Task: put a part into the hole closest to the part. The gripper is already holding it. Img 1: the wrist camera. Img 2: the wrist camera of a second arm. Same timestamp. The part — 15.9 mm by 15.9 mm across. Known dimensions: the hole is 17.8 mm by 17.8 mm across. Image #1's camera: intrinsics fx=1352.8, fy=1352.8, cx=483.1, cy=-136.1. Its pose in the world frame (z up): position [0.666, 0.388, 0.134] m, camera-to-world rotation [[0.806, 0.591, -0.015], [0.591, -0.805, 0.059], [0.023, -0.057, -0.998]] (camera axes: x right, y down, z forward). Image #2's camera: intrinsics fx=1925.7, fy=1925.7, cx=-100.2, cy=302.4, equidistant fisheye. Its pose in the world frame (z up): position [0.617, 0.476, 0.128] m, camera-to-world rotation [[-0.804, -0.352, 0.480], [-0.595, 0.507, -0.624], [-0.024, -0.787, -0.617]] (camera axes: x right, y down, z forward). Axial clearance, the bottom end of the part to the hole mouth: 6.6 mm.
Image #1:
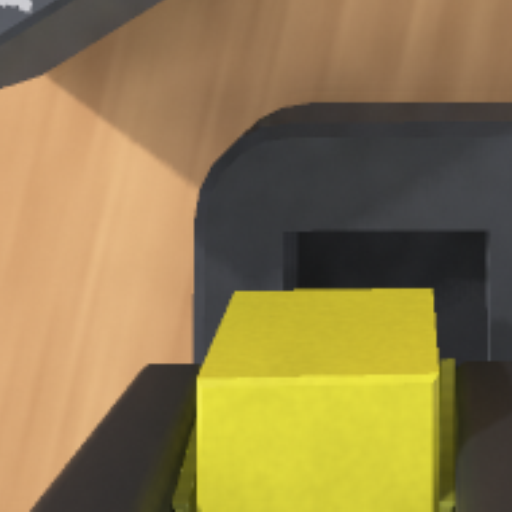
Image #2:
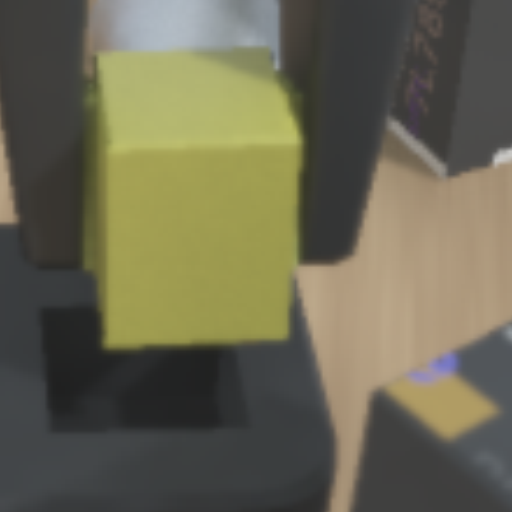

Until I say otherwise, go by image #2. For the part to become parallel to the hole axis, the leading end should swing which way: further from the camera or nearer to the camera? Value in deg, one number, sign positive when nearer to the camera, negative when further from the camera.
-1.3
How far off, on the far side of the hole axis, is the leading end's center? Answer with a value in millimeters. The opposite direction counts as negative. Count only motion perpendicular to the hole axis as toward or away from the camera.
2.7
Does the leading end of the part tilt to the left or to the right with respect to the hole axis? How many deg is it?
2.3° right
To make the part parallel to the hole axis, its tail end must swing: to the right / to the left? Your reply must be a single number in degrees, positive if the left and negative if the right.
-2.3
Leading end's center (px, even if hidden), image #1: (334, 387)
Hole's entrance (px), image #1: (386, 335)
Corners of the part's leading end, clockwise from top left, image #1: (240, 295), (427, 291), (427, 479), (239, 483)
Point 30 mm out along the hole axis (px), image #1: (363, 472)
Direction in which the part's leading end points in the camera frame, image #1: [-0.06, 0.03, 1.00]
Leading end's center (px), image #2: (186, 292)
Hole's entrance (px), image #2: (141, 365)
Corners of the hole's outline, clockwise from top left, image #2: (38, 306), (225, 303), (251, 428), (49, 432)
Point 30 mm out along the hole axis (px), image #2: (160, 84)
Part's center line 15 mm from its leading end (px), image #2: (190, 151)
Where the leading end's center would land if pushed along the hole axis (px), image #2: (181, 349)
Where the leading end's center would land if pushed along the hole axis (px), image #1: (340, 361)
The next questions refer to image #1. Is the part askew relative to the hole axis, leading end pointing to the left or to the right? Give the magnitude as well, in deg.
2.4° left
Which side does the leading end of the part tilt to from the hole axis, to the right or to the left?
Left
